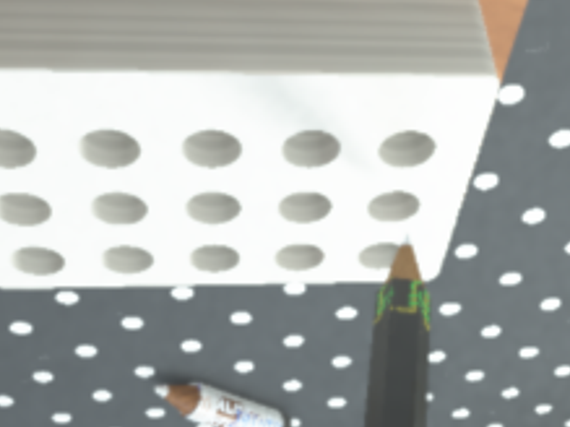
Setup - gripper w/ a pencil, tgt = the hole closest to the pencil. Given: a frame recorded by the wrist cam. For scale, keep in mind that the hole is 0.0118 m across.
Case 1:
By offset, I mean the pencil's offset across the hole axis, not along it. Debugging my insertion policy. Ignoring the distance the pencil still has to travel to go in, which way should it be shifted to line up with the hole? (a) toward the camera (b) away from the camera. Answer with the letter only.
b
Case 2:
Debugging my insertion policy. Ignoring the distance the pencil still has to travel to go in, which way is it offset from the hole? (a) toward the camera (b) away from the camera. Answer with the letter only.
a
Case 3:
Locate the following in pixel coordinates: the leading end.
(407, 234)
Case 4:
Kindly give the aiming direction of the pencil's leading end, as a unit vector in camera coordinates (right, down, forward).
[0.08, -0.62, 0.78]
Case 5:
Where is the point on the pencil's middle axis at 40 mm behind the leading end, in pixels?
(397, 389)
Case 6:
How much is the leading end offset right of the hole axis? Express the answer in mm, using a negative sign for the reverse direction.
2.0
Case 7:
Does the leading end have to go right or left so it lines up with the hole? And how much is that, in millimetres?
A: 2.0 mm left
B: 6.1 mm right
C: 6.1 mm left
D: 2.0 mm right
A
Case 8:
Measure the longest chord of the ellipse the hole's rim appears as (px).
55 px
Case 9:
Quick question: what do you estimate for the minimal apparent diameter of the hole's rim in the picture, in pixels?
32 px
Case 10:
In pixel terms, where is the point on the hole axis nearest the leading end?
(398, 243)
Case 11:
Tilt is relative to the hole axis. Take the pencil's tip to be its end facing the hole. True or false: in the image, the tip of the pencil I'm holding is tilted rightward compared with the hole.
True
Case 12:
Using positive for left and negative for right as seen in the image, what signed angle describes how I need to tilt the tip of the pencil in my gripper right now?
8°
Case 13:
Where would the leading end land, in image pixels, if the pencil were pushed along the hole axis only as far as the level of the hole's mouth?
(402, 198)
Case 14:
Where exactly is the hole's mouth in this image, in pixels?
(393, 207)
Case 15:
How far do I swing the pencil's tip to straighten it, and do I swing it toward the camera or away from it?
15°, toward the camera
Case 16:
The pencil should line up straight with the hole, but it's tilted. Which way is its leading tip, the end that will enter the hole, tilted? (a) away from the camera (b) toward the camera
a
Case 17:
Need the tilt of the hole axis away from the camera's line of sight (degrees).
54 degrees
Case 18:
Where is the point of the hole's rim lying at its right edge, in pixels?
(421, 203)
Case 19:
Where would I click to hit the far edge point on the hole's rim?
(396, 222)
